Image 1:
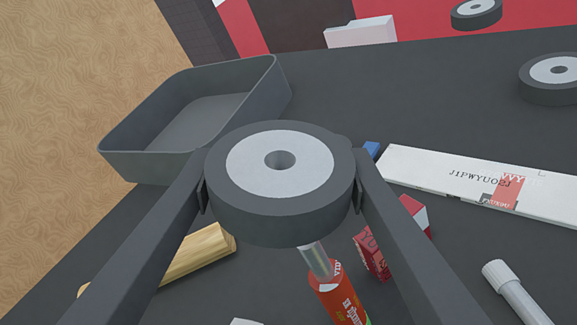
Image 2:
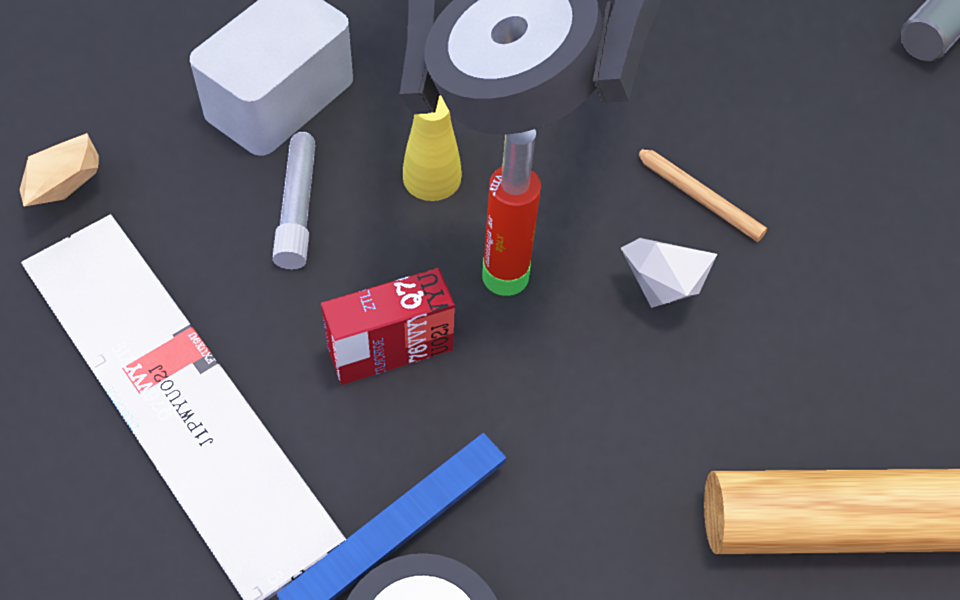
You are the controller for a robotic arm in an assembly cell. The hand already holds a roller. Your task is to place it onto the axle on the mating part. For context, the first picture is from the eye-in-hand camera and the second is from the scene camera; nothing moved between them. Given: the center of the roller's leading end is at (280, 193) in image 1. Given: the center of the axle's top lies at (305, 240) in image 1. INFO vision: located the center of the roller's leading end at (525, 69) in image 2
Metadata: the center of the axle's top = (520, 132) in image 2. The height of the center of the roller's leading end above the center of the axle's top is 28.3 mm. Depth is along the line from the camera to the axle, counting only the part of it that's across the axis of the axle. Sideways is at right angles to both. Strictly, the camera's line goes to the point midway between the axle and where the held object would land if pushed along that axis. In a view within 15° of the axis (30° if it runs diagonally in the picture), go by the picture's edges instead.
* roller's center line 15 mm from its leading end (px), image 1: (280, 160)
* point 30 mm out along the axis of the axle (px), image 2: (527, 64)
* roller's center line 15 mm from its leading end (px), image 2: (509, 30)
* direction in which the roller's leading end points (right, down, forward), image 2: [0.33, 0.54, 0.77]
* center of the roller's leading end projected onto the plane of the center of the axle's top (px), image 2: (519, 133)
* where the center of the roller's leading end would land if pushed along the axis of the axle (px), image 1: (307, 239)
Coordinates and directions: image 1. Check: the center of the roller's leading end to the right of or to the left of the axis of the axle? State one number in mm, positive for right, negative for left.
+1
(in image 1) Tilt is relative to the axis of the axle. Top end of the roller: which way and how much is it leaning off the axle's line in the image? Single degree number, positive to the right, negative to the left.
20°
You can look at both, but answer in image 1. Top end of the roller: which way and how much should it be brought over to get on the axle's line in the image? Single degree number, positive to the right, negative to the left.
-20°
